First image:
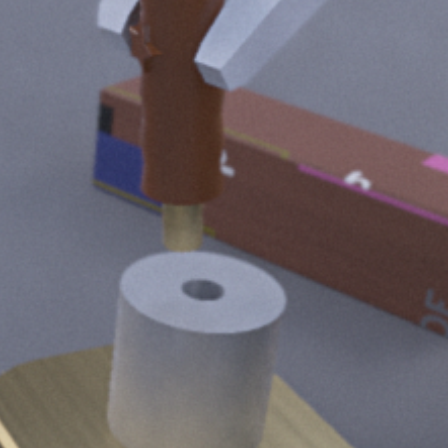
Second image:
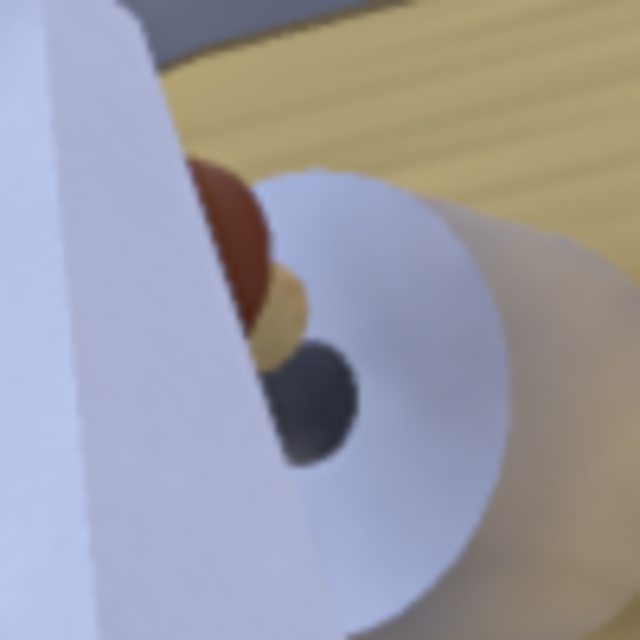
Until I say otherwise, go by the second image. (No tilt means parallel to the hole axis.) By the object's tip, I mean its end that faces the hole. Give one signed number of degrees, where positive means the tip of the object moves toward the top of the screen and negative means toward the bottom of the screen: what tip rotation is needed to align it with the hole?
7
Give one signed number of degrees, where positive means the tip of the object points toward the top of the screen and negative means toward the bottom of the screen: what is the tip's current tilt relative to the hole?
-7
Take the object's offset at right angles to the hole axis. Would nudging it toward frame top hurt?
Yes
